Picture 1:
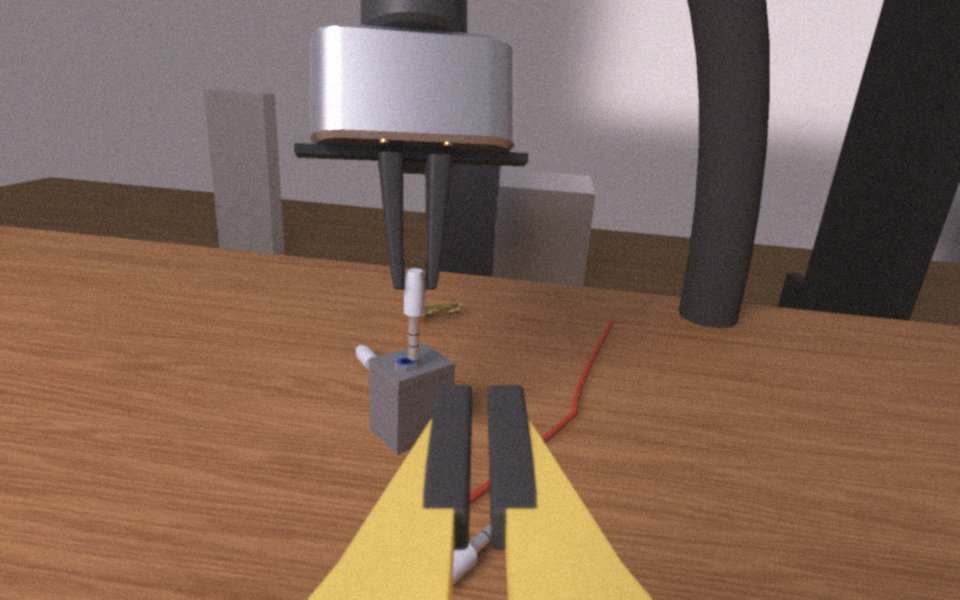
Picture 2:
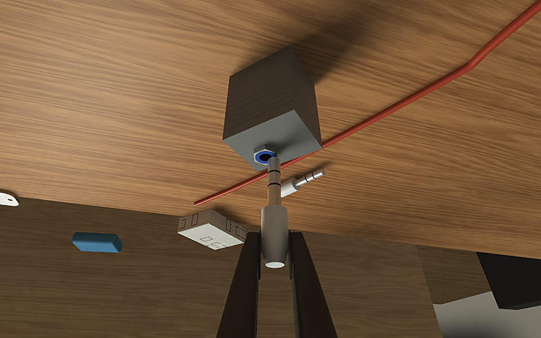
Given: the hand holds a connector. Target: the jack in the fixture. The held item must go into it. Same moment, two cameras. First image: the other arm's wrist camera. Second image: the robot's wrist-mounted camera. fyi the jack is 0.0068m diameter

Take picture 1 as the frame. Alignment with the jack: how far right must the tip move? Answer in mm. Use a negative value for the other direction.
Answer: -4.4
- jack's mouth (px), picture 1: [406, 361]
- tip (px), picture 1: [413, 358]
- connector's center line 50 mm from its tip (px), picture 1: [415, 279]
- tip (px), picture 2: [274, 159]
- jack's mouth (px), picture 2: [265, 157]
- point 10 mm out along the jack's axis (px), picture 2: [265, 173]
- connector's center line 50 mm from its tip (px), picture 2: [274, 252]
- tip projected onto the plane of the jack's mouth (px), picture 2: [274, 157]
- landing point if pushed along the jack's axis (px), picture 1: [413, 360]
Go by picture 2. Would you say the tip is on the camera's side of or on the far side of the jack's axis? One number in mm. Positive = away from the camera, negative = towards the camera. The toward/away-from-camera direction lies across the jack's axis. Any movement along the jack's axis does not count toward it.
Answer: -0.3
